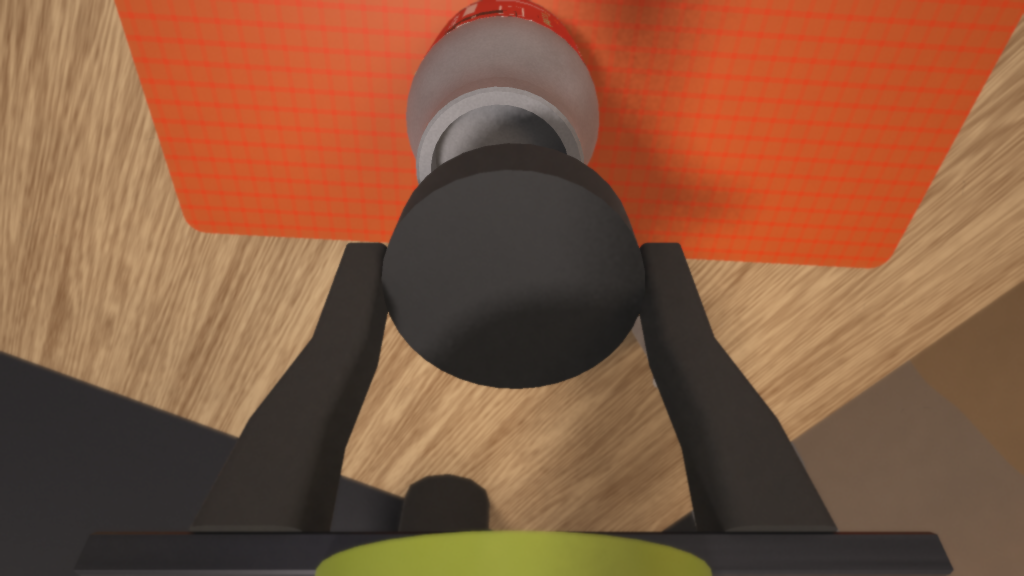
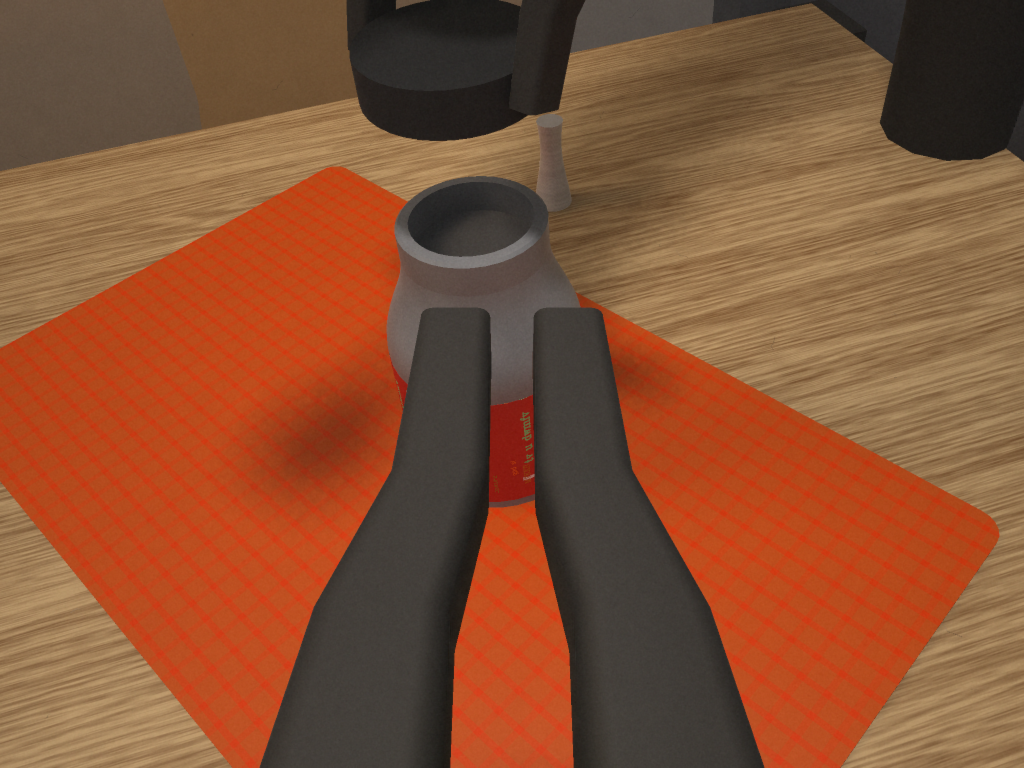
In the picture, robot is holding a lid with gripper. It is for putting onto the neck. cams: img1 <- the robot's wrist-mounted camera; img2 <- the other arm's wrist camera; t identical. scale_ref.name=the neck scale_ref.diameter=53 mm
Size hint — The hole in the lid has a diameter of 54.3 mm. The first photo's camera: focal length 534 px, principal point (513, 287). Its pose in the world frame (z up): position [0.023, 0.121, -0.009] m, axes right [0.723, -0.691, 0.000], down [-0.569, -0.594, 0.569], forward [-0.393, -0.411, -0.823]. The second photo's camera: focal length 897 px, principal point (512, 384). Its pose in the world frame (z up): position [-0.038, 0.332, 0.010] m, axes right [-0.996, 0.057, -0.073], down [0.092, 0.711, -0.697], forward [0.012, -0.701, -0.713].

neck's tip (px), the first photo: (500, 175)
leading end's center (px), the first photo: (514, 258)
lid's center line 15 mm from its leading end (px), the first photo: (513, 292)
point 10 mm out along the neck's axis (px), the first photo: (499, 188)
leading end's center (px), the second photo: (453, 89)
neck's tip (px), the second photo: (470, 217)
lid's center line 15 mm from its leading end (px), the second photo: (447, 43)
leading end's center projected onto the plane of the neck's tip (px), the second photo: (468, 208)
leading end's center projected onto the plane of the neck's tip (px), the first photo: (514, 185)
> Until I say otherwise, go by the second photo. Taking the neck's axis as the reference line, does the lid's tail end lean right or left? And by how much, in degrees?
0°
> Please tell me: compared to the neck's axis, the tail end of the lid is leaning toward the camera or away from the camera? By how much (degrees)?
toward, 1°
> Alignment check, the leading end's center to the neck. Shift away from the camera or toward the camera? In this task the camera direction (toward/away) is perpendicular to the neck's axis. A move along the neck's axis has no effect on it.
toward
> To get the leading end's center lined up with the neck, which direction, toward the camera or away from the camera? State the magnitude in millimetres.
toward, 5.6 mm
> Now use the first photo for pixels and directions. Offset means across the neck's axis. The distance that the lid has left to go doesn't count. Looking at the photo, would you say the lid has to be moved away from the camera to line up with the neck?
No
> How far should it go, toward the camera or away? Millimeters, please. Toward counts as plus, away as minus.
+3.5 mm
